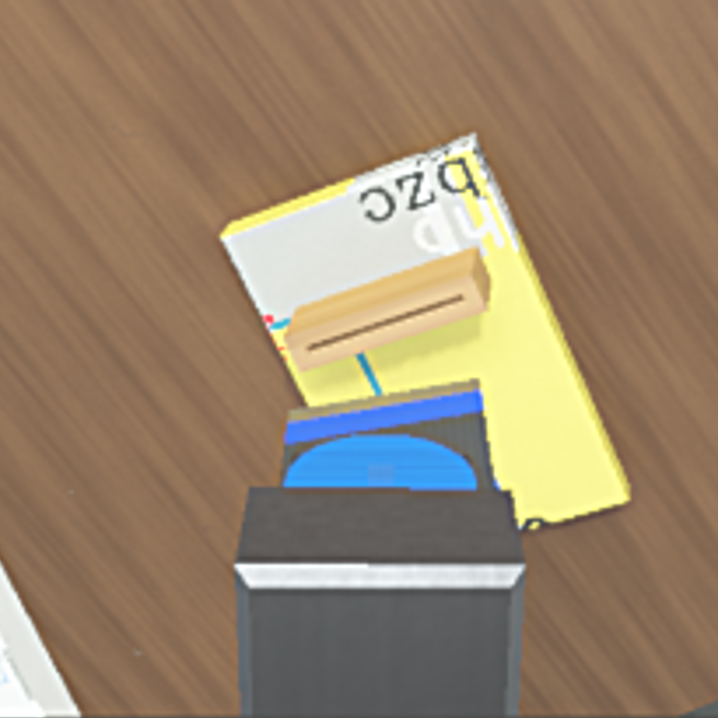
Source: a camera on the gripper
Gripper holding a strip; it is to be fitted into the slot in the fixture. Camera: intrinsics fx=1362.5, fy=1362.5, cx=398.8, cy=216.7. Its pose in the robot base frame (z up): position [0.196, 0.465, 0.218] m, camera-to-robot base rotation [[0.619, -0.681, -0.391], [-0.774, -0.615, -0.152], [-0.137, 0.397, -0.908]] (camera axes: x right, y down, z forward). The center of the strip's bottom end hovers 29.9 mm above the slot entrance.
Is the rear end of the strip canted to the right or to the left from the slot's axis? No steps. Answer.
Right
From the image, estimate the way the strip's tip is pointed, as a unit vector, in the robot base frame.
[-0.15, 0.07, -0.99]
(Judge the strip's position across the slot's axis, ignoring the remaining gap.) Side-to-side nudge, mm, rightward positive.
-3.3 mm
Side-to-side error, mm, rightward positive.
3.3 mm
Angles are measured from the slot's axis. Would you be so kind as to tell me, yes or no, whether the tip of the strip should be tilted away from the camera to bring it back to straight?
No
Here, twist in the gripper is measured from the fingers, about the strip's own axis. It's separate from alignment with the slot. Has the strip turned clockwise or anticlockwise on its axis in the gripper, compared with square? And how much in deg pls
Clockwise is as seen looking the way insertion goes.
11° anticlockwise
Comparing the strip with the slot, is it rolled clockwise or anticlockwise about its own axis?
Clockwise
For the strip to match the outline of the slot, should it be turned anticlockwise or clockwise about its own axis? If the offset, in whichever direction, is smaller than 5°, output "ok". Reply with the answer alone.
Anticlockwise
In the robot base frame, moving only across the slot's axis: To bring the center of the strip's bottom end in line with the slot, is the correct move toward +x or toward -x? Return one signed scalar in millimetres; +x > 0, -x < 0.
-6.6
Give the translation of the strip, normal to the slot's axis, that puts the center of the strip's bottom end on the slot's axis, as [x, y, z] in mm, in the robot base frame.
[-6.6, 0.7, 0.0]
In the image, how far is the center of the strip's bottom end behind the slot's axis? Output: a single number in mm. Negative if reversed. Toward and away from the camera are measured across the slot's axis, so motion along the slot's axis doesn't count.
-5.7
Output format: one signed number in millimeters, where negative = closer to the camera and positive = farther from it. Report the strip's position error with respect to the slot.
-5.7
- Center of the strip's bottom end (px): [384, 395]
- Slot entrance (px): [383, 325]
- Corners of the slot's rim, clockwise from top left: [306, 347], [460, 296], [462, 301], [309, 352]
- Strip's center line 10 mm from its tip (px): [384, 427]
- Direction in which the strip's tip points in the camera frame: [-0.01, -0.33, 0.94]
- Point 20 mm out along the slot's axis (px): [364, 386]
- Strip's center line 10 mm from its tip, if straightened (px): [374, 432]
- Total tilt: 10°
